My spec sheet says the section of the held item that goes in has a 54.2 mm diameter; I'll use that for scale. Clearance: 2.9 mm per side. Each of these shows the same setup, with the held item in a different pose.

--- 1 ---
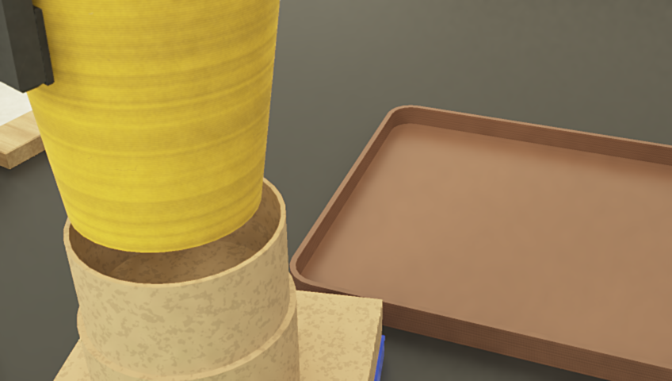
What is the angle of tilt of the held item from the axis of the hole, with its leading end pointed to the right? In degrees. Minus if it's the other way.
-2
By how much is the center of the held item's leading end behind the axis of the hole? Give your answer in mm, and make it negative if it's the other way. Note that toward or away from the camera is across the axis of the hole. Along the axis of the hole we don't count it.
2.1
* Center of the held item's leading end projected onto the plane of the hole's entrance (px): (168, 213)
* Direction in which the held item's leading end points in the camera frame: [-0.02, 0.85, 0.52]

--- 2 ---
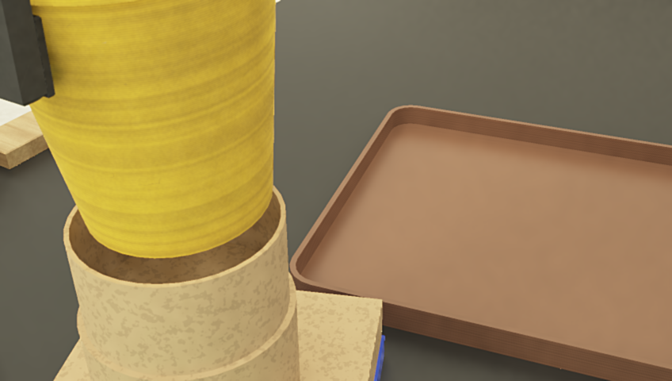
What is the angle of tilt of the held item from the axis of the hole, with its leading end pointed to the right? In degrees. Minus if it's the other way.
3
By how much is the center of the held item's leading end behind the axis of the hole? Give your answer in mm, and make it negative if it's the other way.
4.4
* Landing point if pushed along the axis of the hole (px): (181, 207)
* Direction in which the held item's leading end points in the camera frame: [0.05, 0.80, 0.60]

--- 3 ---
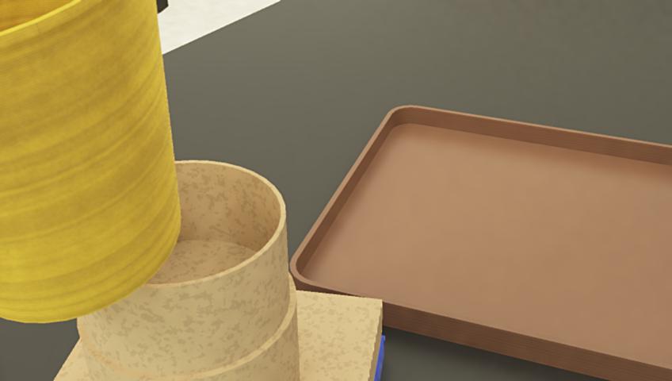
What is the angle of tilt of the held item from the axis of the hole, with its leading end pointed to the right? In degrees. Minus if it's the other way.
6
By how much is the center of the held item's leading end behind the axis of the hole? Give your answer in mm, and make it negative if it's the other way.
-19.8
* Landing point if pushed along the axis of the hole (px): (82, 278)
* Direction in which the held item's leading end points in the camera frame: [0.06, 0.72, 0.69]

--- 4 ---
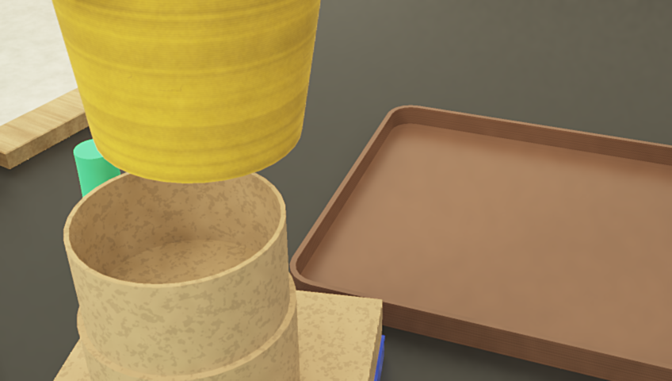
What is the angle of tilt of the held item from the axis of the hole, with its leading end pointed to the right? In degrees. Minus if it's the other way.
-2
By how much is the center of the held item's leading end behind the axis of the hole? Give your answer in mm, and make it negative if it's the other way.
-4.2
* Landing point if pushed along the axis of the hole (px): (210, 220)
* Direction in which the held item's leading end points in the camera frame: [-0.04, 0.82, 0.57]

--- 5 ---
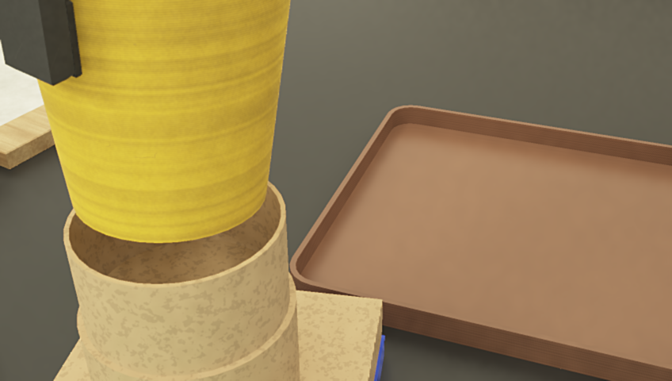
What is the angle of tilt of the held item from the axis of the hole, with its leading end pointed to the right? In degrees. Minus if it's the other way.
-3
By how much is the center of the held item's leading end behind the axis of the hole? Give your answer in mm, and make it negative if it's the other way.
3.2
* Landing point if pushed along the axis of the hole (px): (174, 210)
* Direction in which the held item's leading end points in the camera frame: [-0.04, 0.87, 0.49]

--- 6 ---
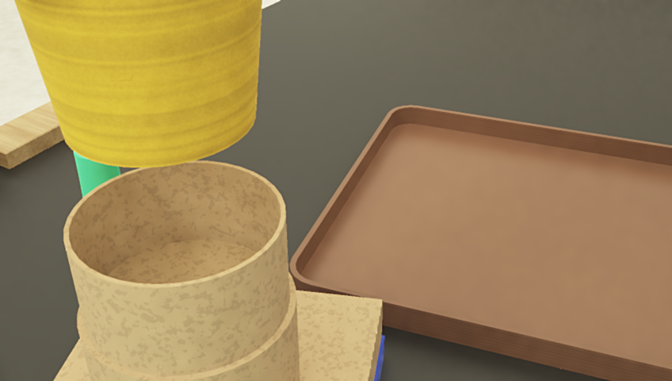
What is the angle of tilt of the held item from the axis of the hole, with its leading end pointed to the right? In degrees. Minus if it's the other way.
0
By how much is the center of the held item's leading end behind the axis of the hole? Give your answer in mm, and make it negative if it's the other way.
15.2
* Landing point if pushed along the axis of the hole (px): (171, 188)
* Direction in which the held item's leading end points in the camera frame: [0.01, 0.84, 0.55]

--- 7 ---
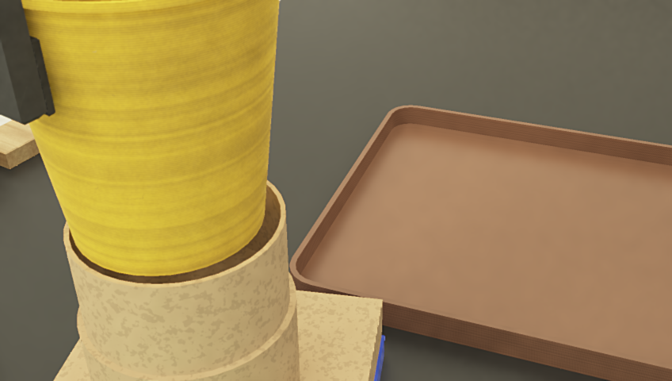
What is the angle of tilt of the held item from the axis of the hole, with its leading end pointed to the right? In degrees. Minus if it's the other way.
0
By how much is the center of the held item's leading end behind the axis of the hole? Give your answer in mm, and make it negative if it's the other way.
0.7
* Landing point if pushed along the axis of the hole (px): (170, 216)
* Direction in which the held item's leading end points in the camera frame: [0.01, 0.84, 0.55]

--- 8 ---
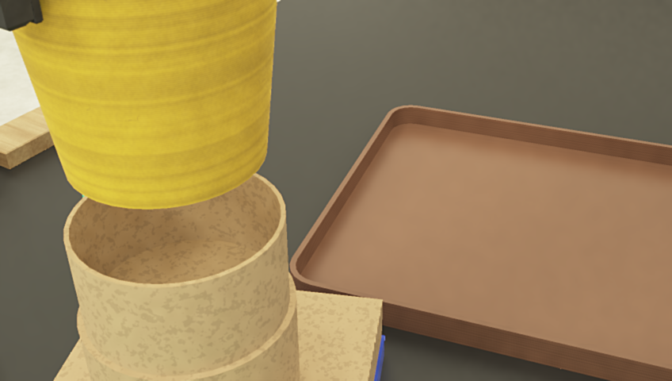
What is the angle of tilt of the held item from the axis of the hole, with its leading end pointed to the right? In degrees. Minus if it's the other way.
0
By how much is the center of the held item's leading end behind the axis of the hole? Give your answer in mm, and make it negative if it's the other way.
0.0
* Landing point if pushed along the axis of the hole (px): (176, 216)
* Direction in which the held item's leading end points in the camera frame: [0.01, 0.84, 0.55]
